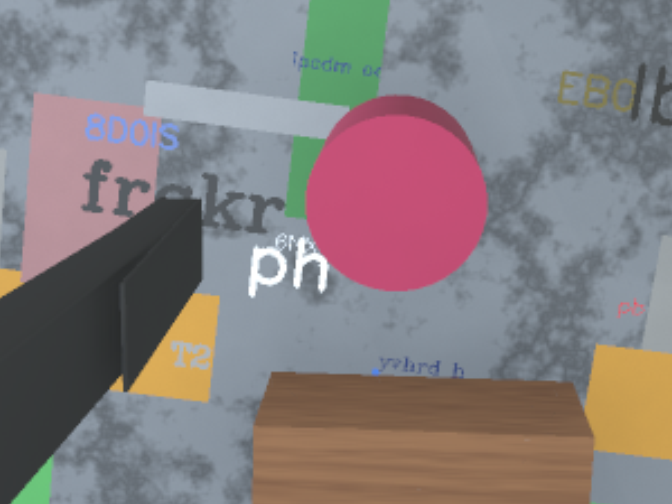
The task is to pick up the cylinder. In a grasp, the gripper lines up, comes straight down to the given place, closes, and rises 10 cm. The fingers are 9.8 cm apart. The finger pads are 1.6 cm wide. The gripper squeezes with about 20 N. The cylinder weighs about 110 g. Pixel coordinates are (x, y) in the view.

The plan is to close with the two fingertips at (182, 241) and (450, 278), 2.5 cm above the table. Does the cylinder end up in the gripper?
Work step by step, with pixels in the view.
Way in: clear.
The fingers overlap it by 1.5 cm from their tips.
They only catch its edge, so the first finger pushes it aside.
Answer: No
